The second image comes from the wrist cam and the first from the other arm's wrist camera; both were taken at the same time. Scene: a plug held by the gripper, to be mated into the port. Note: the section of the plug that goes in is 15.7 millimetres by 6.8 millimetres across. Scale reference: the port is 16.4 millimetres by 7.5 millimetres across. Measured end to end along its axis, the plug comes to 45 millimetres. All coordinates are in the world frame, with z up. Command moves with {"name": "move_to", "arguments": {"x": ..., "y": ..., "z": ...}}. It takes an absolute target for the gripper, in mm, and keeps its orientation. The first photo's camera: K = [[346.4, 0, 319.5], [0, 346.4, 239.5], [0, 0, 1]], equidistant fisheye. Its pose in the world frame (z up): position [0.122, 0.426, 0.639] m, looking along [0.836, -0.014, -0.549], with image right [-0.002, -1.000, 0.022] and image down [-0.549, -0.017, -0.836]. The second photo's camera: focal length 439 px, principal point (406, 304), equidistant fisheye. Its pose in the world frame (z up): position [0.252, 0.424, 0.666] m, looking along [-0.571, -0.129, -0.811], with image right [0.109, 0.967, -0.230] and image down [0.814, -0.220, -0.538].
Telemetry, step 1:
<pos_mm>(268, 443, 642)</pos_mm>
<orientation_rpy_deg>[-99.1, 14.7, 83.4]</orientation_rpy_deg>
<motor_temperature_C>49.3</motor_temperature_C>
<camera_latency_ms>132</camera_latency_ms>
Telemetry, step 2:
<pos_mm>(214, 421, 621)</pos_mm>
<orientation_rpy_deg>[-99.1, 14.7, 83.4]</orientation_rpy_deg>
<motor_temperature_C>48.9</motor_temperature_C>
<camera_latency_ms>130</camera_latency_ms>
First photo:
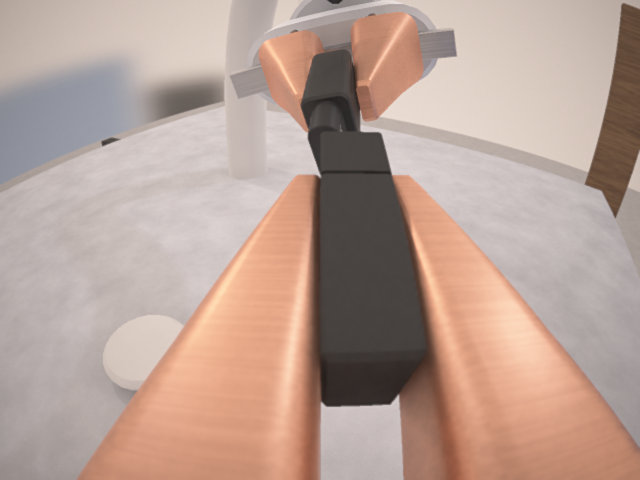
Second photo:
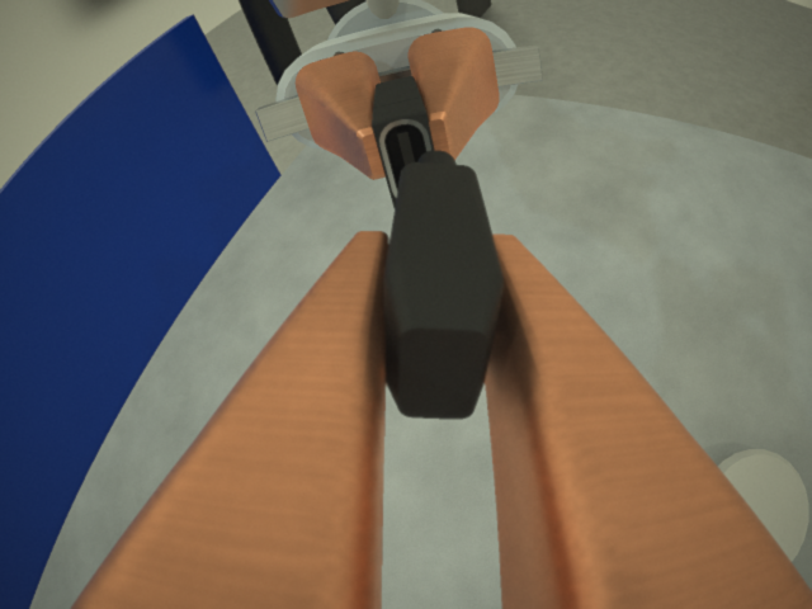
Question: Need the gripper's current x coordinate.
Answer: 214 mm

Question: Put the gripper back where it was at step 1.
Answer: {"name": "move_to", "arguments": {"x": 268, "y": 443, "z": 642}}
